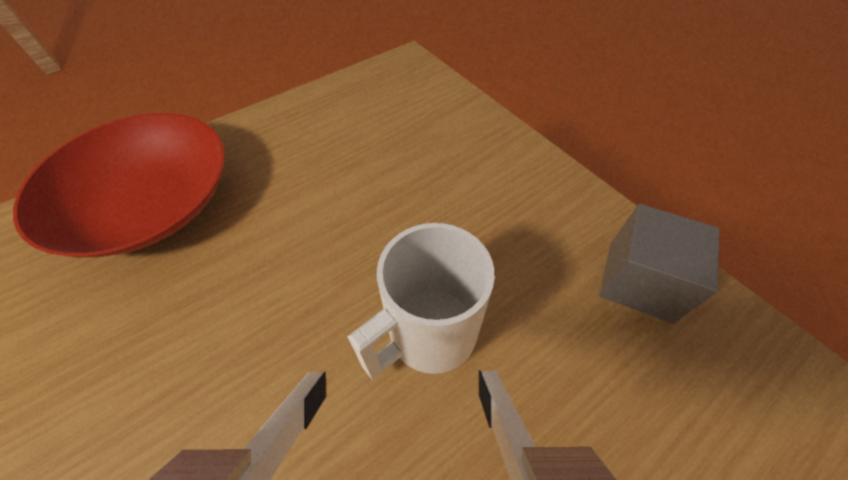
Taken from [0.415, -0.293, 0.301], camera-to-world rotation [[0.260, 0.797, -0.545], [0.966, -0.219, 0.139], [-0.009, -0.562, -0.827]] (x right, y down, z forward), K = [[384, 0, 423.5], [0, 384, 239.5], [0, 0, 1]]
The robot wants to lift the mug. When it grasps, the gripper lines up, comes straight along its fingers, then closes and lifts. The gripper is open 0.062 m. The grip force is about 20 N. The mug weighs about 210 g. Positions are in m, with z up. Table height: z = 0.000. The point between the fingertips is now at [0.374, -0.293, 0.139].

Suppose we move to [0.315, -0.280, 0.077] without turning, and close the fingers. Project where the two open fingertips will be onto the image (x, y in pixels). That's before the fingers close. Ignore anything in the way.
[356, 309] and [455, 308]

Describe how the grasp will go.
A finger hits the mug on the way in.

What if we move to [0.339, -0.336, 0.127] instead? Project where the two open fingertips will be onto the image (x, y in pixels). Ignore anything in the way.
[230, 340] and [362, 339]

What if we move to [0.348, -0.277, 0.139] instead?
[354, 317] and [492, 316]

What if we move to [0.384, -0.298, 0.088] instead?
[340, 432] and [464, 431]
